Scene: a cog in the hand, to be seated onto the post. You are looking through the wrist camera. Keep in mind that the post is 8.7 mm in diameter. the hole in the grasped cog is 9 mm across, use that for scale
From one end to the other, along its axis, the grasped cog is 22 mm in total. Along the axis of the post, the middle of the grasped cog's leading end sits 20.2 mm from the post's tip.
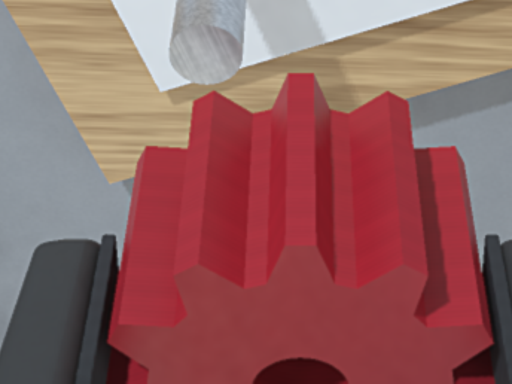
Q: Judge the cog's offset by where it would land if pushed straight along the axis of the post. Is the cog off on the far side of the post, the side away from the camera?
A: Yes
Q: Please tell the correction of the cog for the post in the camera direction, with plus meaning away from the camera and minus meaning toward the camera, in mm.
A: -4 mm
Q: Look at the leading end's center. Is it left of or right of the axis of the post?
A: right
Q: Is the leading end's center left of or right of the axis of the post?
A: right
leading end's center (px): (300, 208)
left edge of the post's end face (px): (168, 53)
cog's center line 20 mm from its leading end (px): (300, 368)
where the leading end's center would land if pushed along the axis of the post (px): (300, 84)
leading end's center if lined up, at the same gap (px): (192, 177)
